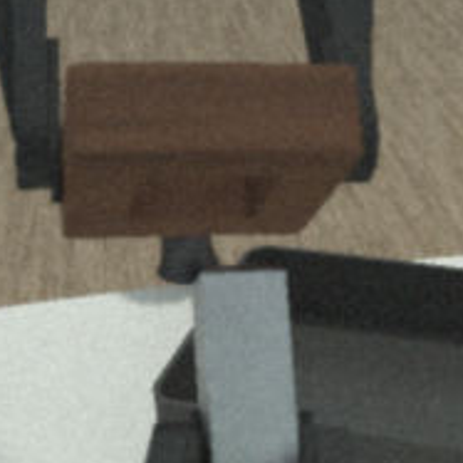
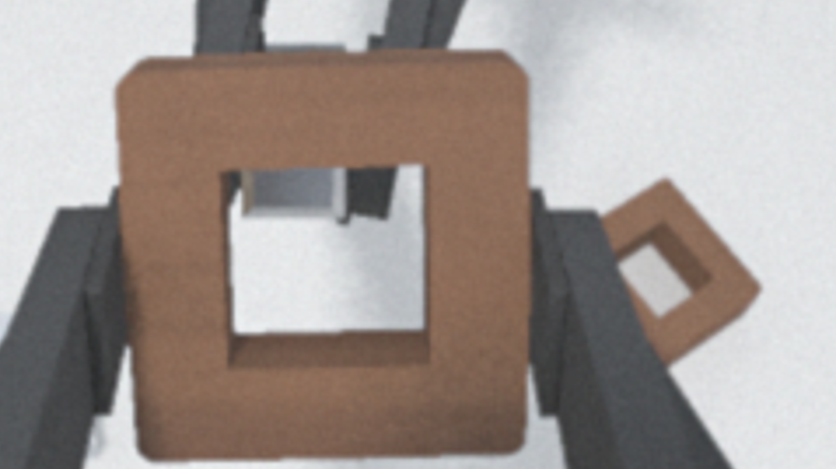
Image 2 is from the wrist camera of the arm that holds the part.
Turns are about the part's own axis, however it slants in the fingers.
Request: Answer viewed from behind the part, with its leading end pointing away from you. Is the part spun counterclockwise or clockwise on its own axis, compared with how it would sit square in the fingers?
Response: counterclockwise
